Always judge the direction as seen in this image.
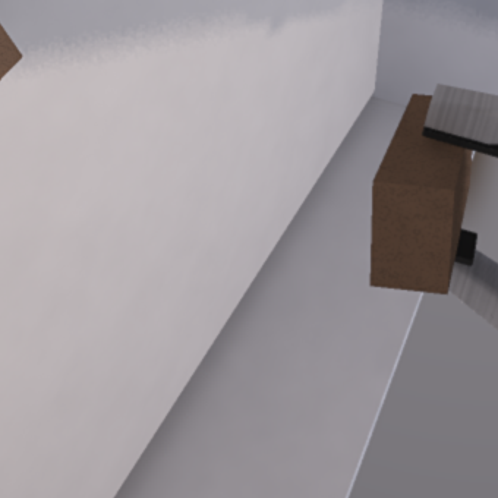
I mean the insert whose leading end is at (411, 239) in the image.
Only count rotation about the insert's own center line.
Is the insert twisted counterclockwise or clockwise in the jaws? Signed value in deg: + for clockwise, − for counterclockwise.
-11.5
